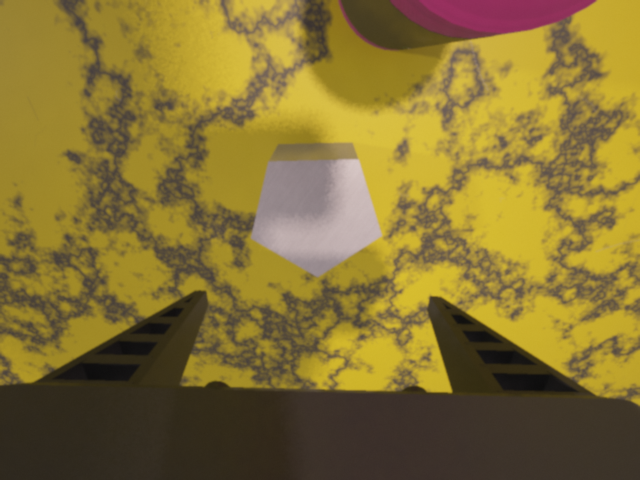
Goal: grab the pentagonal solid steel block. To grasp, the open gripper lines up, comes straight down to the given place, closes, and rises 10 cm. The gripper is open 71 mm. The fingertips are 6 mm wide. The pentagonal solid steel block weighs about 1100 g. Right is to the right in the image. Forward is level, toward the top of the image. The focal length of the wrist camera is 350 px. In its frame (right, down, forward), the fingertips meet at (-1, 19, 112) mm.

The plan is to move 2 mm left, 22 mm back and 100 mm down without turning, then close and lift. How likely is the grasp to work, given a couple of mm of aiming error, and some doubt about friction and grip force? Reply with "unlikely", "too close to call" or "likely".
unlikely

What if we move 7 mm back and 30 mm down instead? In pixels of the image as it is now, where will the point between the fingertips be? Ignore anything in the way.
(319, 269)

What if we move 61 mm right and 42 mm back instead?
(481, 392)

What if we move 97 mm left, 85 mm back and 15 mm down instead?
(114, 427)

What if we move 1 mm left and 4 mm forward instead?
(314, 290)
